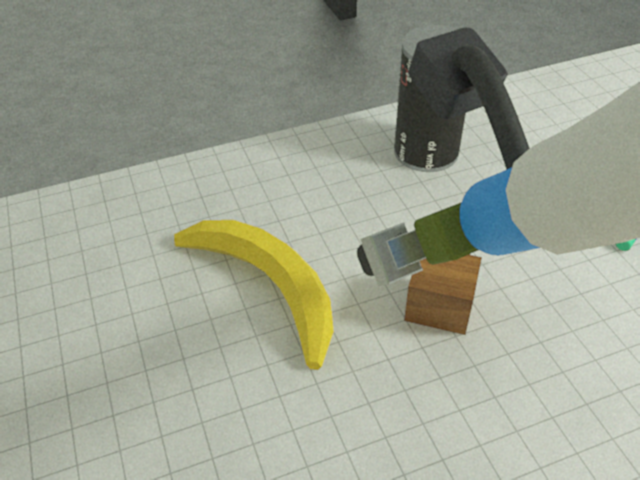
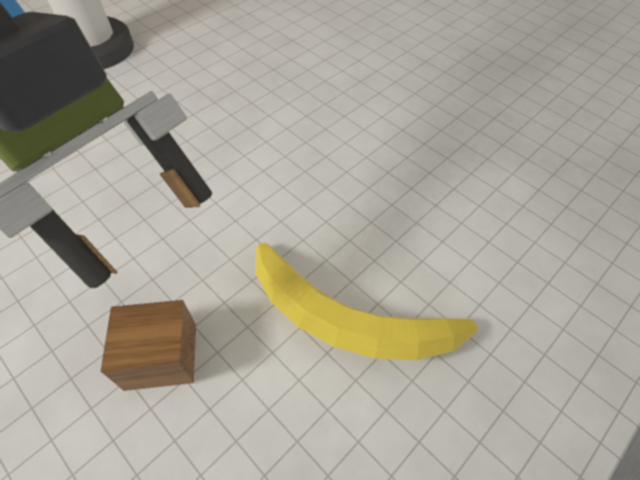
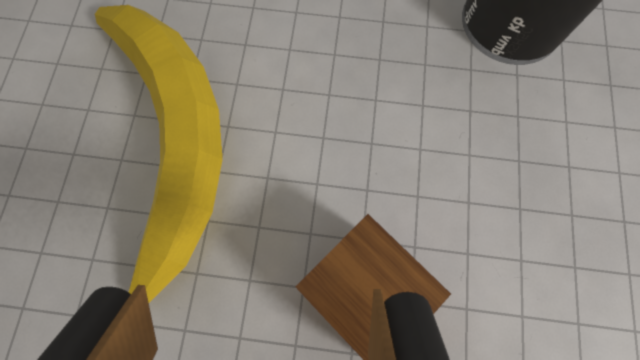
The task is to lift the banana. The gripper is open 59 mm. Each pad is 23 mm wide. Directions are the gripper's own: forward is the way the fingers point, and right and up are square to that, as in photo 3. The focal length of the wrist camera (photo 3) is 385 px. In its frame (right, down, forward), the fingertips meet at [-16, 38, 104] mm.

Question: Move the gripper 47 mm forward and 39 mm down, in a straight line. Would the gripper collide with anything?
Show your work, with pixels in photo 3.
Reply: Path of the gripper's tip: [261, 319] to [282, 310]
Height above the table: 104 mm to 43 mm
After 55 mm, a finger hits the wooden block at [355, 332].
Answer: Yes

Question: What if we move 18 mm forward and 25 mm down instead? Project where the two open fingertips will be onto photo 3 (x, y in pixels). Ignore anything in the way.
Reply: [185, 337] and [359, 340]

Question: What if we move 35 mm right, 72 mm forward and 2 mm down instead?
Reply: [298, 205] and [431, 207]

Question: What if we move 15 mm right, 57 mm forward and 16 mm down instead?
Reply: [248, 248] and [387, 250]
